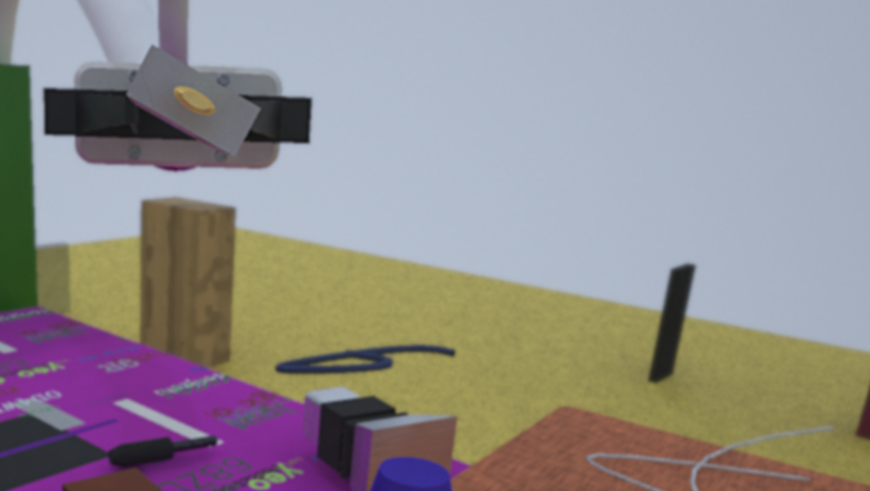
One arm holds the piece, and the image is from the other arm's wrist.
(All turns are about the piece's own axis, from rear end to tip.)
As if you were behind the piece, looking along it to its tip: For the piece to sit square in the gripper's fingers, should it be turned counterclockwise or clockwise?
clockwise
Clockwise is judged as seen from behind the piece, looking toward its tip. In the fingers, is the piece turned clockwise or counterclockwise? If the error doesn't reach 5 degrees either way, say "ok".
counterclockwise
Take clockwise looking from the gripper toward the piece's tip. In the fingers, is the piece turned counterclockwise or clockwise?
counterclockwise
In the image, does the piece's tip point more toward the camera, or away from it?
toward
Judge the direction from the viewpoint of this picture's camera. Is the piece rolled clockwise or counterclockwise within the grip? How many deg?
clockwise, 27 degrees
